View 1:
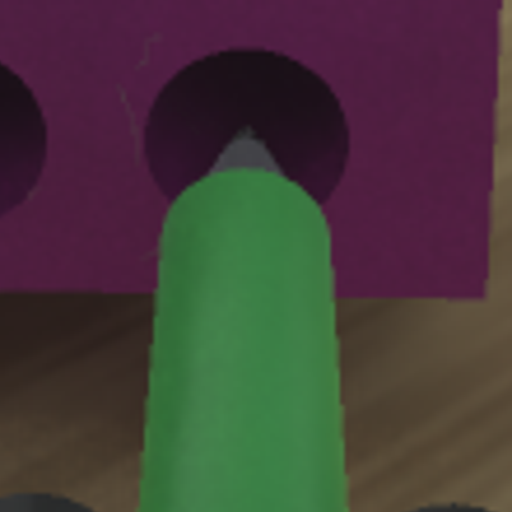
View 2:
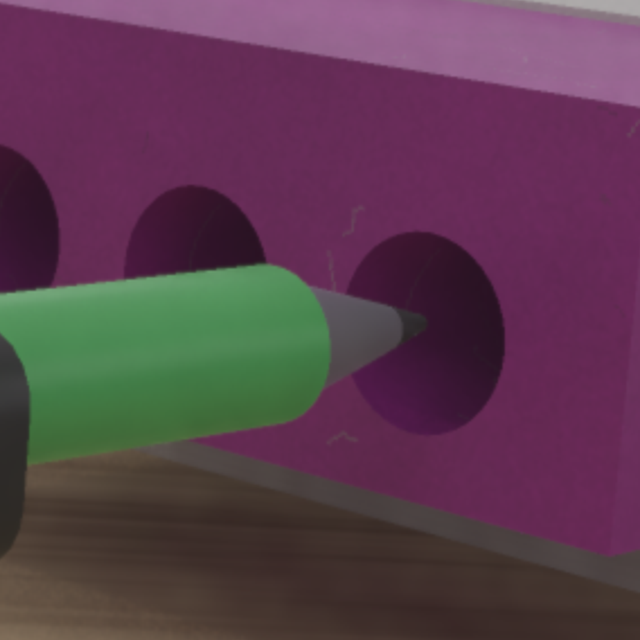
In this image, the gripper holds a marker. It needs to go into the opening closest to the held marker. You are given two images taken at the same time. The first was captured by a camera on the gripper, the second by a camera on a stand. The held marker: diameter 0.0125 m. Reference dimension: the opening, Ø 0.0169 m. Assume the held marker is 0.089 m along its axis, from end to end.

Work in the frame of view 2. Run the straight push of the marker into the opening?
Yes. It's lined up and straight, so guide it straight in.
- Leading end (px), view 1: [246, 133]
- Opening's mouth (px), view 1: [246, 143]
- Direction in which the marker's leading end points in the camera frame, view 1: [0.07, -0.35, 0.93]
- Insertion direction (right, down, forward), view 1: [0.07, -0.35, 0.93]
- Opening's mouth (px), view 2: [421, 333]
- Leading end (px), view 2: [421, 322]
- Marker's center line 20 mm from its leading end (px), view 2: [264, 344]
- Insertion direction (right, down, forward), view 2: [0.70, -0.06, 0.71]
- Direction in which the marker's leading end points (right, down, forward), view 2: [0.70, -0.06, 0.71]
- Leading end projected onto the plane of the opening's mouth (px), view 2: [422, 322]
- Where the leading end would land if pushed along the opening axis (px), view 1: [246, 132]
